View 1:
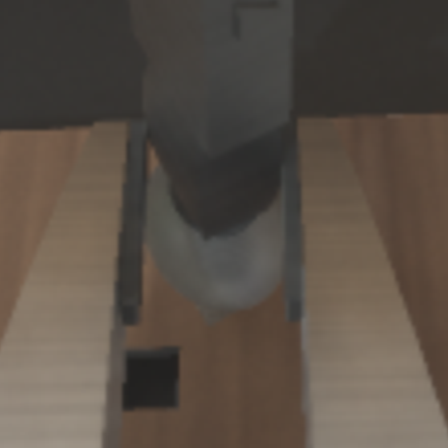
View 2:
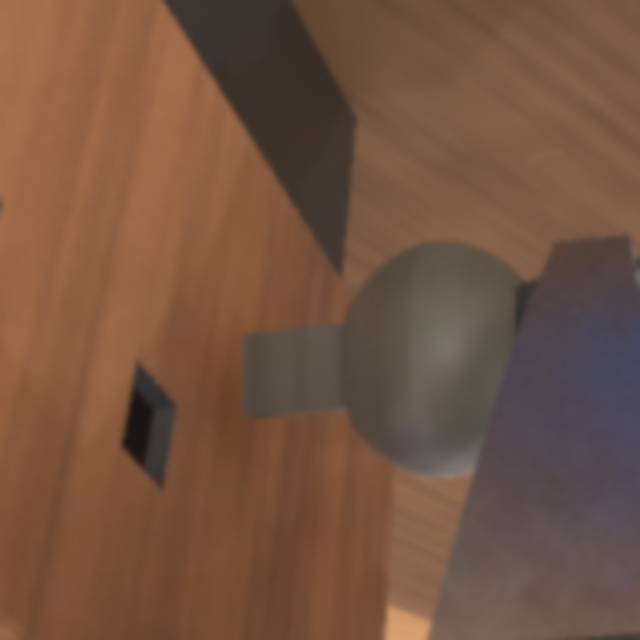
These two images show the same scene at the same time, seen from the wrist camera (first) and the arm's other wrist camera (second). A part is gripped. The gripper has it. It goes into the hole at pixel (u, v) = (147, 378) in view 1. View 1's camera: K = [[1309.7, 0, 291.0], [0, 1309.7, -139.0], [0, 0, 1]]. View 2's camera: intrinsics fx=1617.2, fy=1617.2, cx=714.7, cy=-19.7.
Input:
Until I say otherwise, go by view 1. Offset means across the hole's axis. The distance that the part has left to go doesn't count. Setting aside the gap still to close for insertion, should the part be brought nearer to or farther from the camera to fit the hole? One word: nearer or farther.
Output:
nearer
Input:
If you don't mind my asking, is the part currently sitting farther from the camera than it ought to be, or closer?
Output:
farther
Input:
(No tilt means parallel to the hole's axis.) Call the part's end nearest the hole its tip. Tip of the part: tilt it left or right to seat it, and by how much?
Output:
Right by 2°
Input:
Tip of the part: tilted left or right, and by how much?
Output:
Left by 2°
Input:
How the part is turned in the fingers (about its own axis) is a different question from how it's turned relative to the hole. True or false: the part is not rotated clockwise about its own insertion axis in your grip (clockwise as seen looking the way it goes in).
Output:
True
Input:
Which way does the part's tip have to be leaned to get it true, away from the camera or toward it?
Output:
Toward
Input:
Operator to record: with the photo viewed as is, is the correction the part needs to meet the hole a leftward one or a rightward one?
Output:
Leftward
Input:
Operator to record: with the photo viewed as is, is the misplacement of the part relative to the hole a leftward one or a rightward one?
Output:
Rightward
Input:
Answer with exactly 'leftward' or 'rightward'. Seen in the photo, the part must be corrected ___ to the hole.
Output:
leftward
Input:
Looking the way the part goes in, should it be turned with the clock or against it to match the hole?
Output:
With it
